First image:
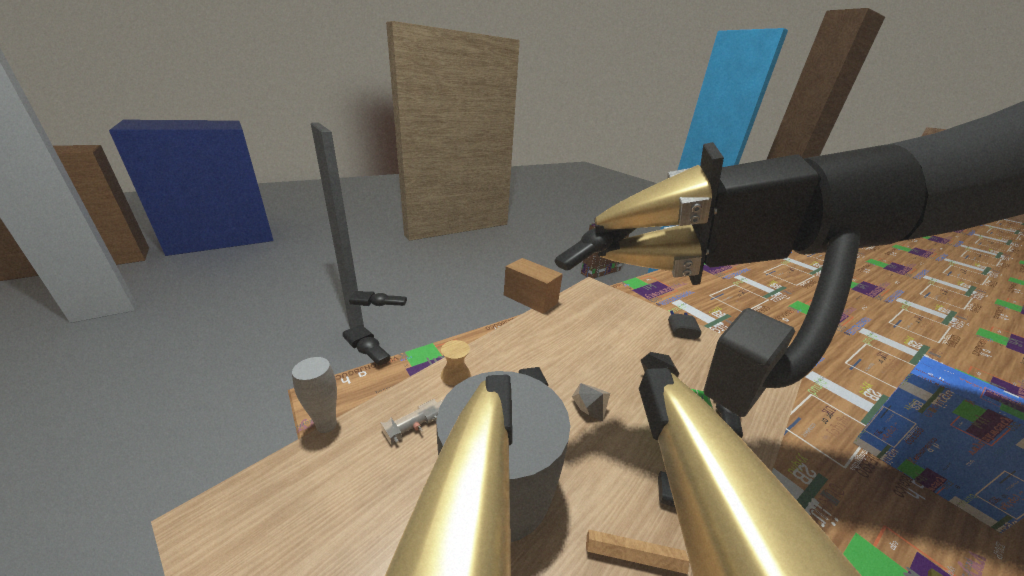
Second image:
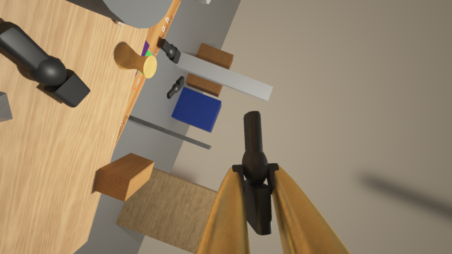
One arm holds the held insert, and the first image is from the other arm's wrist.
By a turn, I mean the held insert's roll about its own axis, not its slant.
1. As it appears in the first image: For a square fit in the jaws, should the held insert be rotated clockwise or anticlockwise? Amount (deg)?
13 deg clockwise
